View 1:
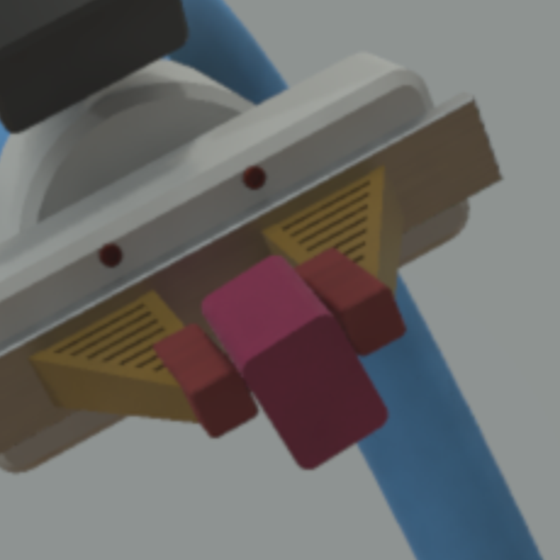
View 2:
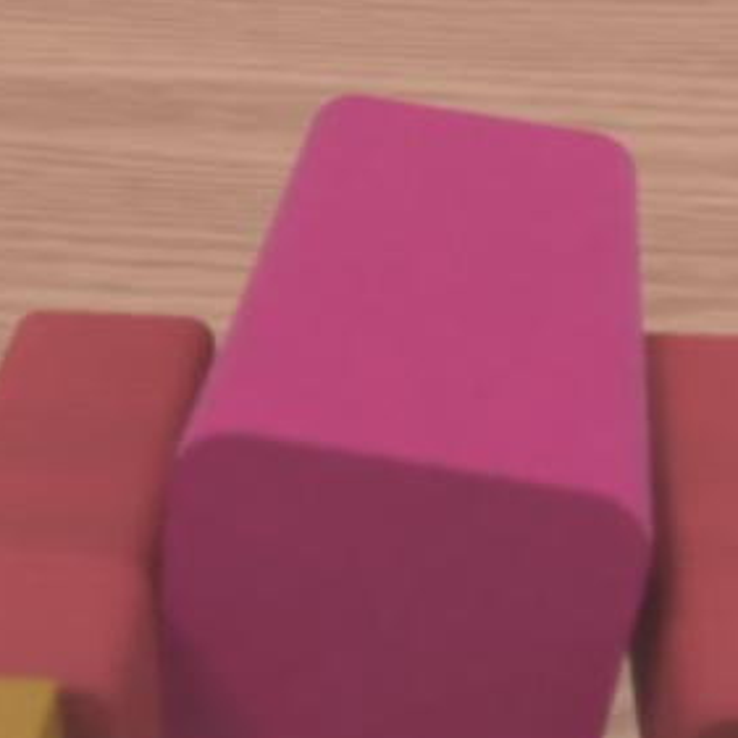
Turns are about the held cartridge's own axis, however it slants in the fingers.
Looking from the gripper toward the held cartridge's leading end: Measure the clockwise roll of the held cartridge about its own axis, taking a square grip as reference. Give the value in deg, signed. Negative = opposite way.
6

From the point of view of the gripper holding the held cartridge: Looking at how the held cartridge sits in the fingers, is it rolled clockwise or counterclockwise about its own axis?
clockwise

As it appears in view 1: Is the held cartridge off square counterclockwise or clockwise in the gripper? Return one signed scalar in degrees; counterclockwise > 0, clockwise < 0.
6

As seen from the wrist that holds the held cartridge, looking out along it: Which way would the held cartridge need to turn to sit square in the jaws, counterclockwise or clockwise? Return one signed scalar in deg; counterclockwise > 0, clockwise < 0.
6
